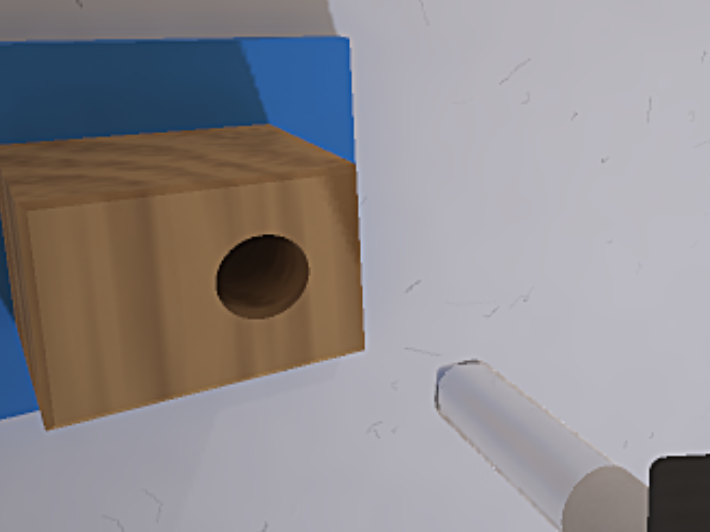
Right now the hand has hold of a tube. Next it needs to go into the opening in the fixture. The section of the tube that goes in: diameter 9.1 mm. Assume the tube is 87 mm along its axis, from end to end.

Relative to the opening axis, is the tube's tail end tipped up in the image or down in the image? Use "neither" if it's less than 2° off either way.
up
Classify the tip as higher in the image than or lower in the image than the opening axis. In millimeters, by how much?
17.9 mm lower
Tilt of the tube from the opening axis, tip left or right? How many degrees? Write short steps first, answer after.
Tip at (444, 372)
30 mm back along its center line: (541, 457)
If it were straight, that would be at (558, 462)
The difference has a component of 17.4 px left
At about 7.9 px/mm, that's 17.4 / 7.9 = 2.2 mm
Its tail end leans asin(2.2 / 30) = 4° that way, so its tip points right
Answer: 4° right
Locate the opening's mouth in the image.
(263, 277)
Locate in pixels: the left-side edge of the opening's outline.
(216, 287)
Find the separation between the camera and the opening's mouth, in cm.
12.5 cm
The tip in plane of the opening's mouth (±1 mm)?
no
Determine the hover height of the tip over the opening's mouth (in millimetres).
6.6
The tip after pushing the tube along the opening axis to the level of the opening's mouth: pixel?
(424, 356)
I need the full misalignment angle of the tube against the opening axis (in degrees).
5
